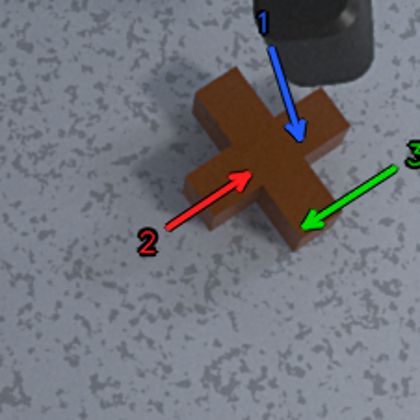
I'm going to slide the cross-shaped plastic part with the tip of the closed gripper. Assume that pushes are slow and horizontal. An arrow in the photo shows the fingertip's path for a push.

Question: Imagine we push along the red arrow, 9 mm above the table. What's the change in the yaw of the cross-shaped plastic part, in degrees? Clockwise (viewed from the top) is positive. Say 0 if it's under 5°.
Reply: 0
